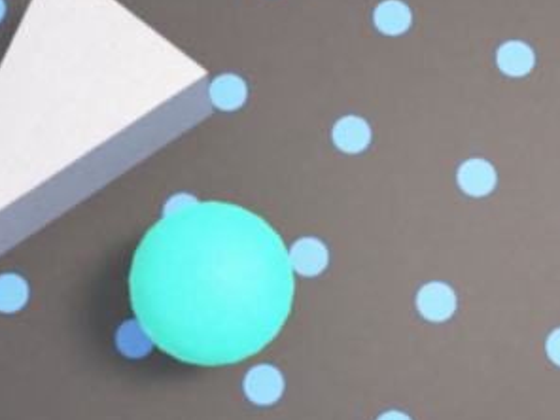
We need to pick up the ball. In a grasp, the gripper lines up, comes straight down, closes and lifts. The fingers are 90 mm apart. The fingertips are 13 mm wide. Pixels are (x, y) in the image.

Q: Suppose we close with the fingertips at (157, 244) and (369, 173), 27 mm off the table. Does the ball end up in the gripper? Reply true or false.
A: false
